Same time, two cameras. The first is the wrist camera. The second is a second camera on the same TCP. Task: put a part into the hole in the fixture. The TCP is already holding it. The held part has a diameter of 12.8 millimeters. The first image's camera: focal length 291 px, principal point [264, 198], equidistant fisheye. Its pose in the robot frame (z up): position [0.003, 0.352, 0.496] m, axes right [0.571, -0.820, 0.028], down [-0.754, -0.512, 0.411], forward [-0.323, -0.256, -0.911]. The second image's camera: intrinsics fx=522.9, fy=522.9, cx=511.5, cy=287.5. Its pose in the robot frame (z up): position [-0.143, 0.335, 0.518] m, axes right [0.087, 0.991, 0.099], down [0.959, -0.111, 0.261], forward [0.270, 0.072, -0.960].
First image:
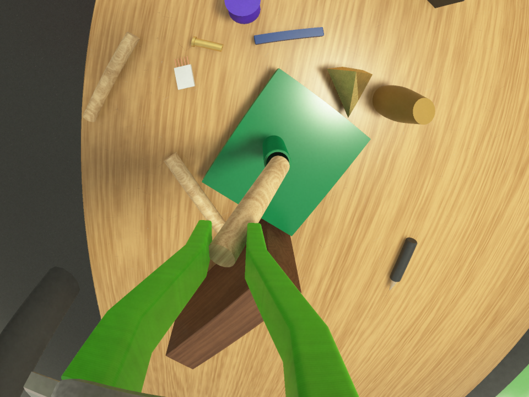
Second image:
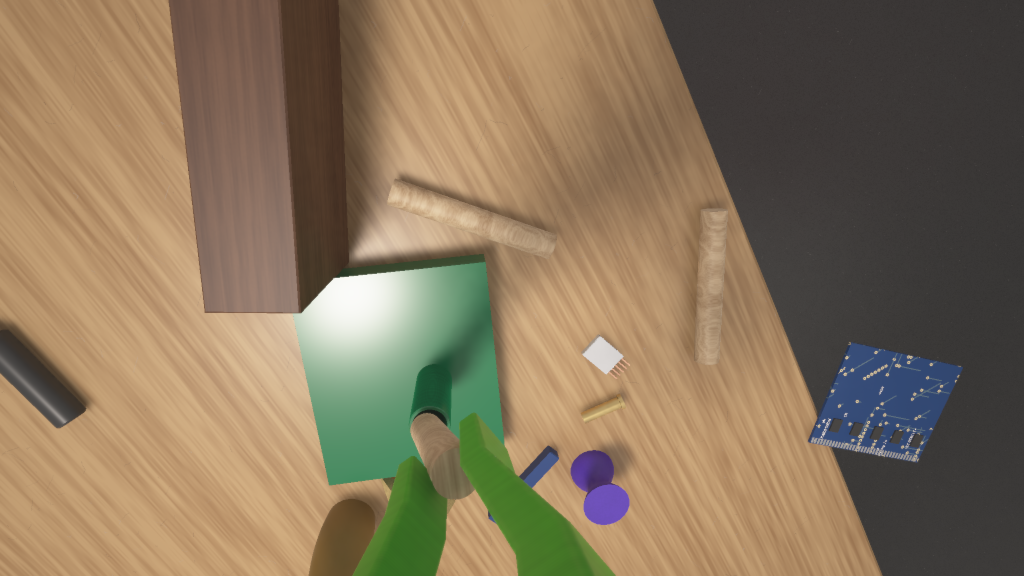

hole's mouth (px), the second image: [429, 425]
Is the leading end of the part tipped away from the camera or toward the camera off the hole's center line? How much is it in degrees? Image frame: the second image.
away, 23°
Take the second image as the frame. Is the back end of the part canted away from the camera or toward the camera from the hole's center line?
toward
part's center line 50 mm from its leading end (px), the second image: [441, 451]
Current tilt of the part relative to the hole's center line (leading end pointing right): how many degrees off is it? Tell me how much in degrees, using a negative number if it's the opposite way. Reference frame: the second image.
-6
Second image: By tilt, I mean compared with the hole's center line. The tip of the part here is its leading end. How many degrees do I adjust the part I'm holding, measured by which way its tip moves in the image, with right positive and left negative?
6°
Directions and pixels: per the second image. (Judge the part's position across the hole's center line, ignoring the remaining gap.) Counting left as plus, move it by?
-1.2 mm
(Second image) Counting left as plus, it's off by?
1.2 mm
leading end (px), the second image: [426, 429]
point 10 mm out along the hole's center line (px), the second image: [428, 438]
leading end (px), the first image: [279, 165]
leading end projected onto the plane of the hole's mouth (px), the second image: [426, 425]
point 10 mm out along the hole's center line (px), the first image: [278, 167]
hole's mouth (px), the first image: [277, 162]
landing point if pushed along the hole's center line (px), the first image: [279, 163]
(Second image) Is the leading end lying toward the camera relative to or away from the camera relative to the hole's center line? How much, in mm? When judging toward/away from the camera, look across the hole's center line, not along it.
away, 0.3 mm
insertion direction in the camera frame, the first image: [-0.03, -0.41, 0.91]
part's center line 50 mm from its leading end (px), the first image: [249, 212]
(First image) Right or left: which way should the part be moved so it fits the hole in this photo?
left
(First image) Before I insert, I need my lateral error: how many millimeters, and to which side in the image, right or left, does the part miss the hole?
0.8 mm, right
